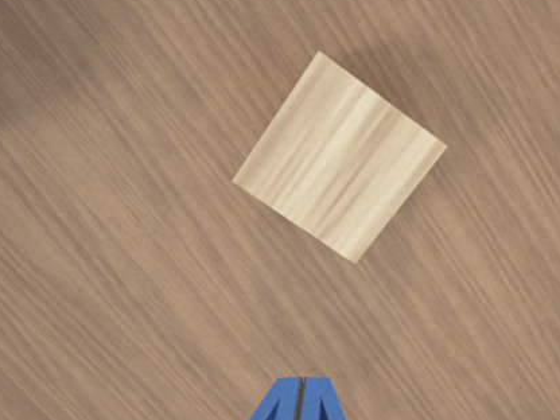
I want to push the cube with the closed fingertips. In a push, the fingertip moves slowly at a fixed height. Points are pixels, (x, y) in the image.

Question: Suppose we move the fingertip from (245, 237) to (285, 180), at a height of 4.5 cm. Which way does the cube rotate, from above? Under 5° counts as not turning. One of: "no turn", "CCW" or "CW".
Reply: CW
